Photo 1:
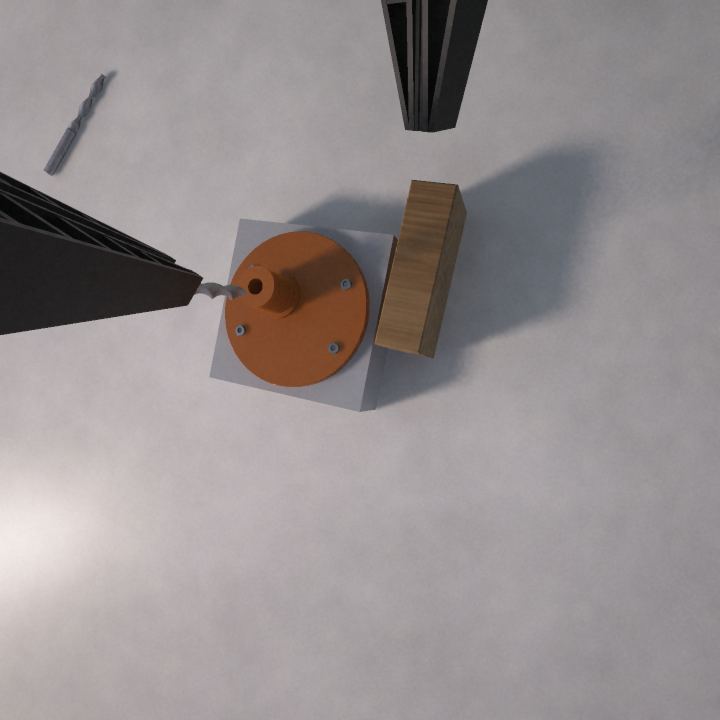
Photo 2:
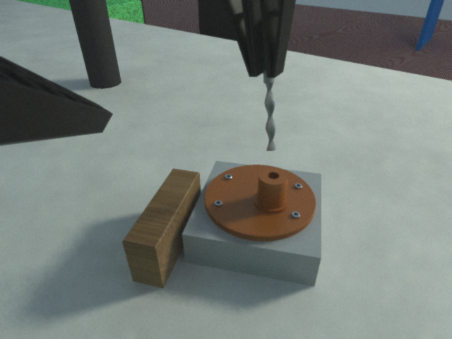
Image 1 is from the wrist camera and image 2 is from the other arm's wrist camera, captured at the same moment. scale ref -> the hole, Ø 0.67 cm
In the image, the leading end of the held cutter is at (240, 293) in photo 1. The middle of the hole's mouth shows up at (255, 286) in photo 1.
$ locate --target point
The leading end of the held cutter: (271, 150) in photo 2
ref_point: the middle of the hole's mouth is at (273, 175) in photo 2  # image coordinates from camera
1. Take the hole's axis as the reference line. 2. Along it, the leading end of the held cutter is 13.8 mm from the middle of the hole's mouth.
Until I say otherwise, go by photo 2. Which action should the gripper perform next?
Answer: Swing the held cutter's back end 6 degrees right and 8 degrees toward the camera, pivoting on its leading end. Shift the held cutter 2.4 mm right and 5.1 mm toward the camera. Then slide it straight in.
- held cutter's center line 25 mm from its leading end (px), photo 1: (204, 290)
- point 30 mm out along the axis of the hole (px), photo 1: (210, 269)
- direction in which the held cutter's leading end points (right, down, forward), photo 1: [0.22, -0.08, 0.97]
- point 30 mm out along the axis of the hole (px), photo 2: (277, 129)
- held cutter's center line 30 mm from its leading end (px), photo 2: (269, 97)
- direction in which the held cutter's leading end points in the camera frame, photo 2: [0.09, 0.89, 0.45]
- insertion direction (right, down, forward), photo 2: [0.01, 0.82, 0.58]
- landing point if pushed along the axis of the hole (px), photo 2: (269, 170)
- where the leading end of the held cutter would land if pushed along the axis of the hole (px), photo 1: (258, 299)
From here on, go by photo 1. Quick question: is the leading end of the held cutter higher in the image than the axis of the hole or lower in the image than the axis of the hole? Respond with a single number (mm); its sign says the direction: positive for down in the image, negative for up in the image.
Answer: 4.5
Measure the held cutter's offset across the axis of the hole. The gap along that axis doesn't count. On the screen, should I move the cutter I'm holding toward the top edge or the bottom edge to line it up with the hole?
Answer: top
